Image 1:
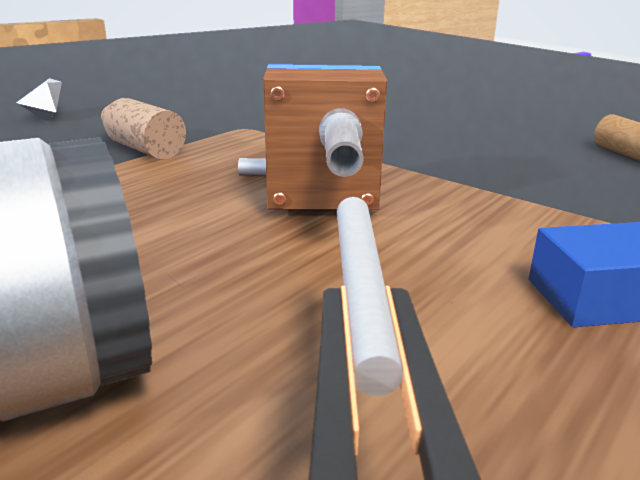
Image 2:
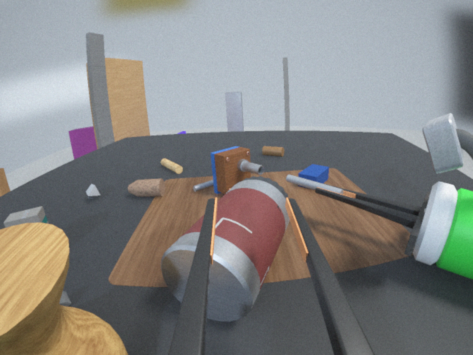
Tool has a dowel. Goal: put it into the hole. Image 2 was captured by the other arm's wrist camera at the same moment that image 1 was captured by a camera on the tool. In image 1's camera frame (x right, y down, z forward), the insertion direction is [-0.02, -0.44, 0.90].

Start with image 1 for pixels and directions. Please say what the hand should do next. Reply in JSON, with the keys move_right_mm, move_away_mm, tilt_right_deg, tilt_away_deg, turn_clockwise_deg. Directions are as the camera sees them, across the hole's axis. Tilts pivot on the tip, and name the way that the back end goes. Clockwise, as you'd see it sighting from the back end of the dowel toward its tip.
{"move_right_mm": 0.0, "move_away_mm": 0.0, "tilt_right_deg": 0, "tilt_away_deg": 0, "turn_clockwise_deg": 0}
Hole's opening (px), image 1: [344, 159]
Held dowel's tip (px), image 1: [352, 211]
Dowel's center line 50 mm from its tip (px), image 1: [367, 310]
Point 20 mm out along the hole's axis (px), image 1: [348, 180]
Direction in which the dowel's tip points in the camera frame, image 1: [-0.02, -0.44, 0.90]
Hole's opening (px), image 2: [261, 170]
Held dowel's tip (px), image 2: [288, 178]
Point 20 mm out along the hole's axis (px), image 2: [272, 173]
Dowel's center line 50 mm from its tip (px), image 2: [324, 188]
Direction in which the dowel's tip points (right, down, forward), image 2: [-0.66, -0.22, 0.71]
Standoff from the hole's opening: 44.8 mm
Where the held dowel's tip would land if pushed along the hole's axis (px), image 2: [261, 170]
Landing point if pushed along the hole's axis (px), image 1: [344, 159]
